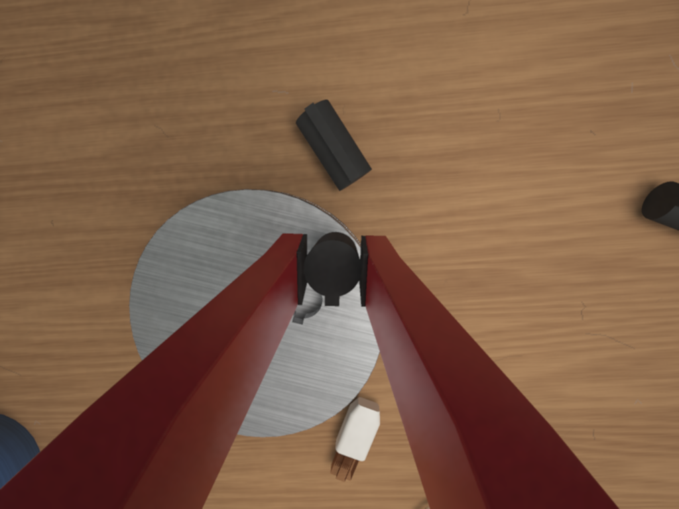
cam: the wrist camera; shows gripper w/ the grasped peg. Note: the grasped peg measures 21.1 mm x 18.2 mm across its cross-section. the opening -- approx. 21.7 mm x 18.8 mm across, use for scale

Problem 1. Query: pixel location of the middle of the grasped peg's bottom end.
[335, 253]
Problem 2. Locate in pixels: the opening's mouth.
[302, 299]
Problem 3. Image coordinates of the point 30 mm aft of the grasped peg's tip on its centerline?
[333, 265]
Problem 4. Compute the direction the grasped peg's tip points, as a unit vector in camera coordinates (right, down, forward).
[0.01, -0.14, 0.99]
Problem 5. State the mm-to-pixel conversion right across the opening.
2.1
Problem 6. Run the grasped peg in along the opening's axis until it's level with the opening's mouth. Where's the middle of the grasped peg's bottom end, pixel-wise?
[337, 248]
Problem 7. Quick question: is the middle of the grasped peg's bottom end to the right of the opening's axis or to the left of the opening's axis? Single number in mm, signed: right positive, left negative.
16.5
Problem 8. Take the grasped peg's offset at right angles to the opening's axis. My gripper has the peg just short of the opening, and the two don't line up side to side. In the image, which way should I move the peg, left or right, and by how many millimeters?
Left, 16.5 mm
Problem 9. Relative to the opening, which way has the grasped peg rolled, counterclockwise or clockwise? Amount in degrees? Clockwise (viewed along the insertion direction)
Counterclockwise, 12°
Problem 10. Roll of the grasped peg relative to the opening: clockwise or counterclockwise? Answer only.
Counterclockwise
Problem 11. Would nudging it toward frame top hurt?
Yes
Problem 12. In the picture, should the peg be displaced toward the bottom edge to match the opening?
Yes
